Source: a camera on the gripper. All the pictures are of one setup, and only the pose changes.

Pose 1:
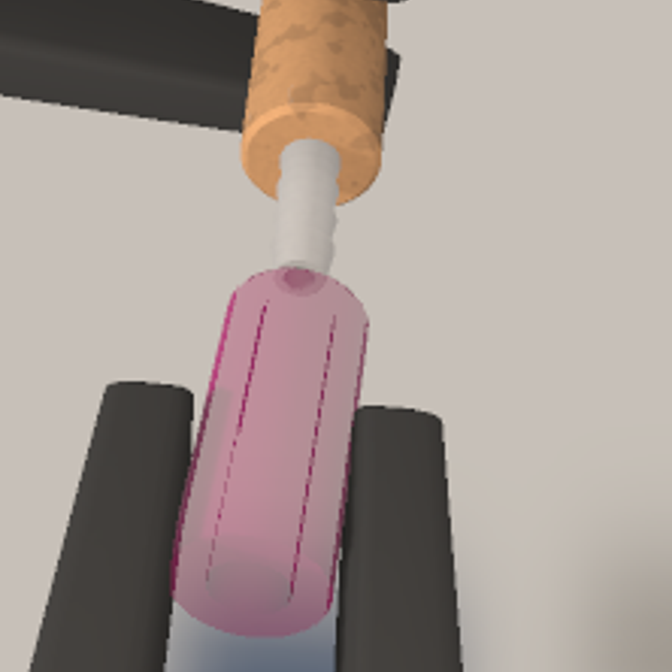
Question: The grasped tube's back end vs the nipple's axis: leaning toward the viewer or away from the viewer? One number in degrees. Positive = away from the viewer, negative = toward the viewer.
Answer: -5

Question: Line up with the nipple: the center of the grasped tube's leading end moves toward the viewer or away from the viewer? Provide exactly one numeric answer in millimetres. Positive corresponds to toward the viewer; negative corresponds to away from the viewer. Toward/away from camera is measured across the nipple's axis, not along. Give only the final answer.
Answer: -1.2

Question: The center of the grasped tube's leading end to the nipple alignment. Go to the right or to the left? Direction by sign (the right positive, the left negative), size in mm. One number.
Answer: -0.1
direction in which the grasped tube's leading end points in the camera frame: [0.07, -0.50, 0.86]

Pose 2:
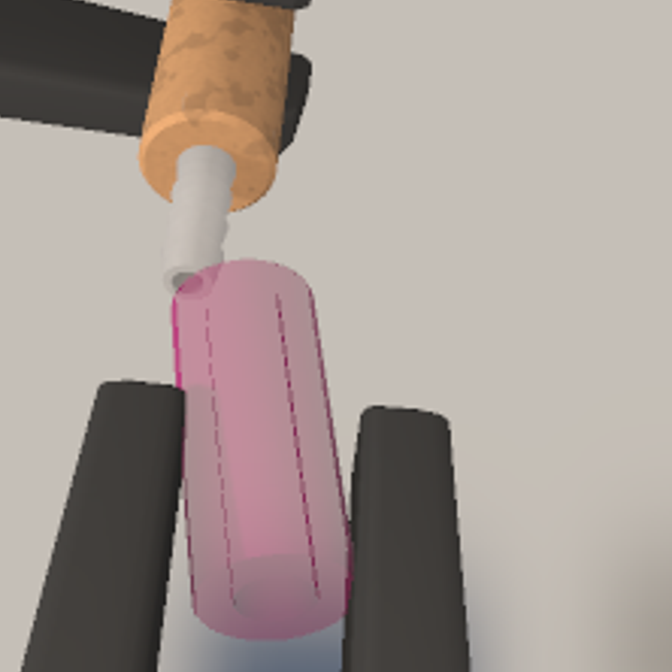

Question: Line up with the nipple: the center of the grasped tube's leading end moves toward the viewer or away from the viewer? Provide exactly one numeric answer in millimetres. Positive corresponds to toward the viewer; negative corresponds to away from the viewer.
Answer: -5.1

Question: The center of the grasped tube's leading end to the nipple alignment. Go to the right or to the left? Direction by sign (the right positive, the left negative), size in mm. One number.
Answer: -4.5
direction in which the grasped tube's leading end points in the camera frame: [-0.15, -0.59, 0.80]
